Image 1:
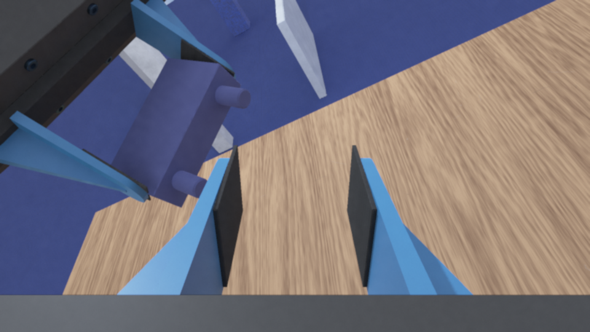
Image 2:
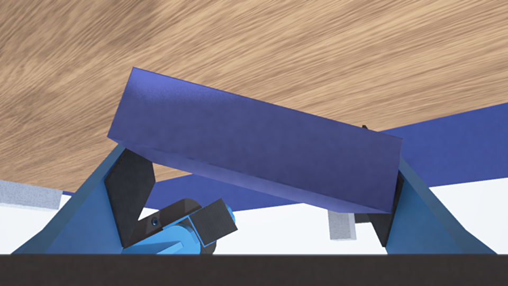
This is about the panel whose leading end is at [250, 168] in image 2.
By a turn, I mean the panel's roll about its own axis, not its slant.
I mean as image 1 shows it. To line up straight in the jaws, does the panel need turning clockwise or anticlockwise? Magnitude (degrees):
Clockwise, 15°
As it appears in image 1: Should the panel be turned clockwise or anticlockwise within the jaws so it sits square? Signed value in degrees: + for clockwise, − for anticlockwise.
+15
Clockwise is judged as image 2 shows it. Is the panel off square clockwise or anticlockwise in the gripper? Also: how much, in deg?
Clockwise, 15°
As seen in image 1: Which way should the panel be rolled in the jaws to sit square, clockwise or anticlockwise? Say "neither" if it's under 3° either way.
Clockwise
